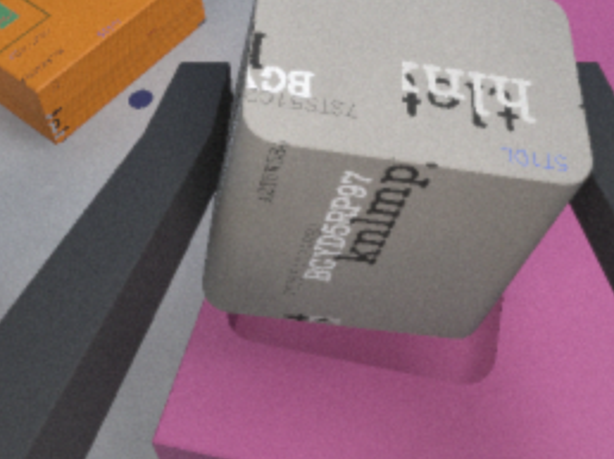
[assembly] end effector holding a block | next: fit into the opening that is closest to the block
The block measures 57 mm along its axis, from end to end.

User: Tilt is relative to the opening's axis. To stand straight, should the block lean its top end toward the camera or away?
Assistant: away
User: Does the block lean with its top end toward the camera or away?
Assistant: toward
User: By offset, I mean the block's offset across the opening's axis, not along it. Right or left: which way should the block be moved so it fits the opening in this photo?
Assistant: right
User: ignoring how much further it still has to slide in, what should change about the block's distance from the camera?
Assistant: make it farther
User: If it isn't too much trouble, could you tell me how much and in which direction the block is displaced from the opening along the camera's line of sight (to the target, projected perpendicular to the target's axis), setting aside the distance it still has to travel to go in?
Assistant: 2 mm toward the camera
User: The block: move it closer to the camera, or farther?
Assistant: Farther
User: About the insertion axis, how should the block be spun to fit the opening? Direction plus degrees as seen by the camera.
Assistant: CW 12°
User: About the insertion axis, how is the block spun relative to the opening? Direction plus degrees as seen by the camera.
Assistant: CCW 12°
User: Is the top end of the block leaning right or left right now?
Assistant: Right
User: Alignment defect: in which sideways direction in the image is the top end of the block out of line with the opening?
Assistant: Right
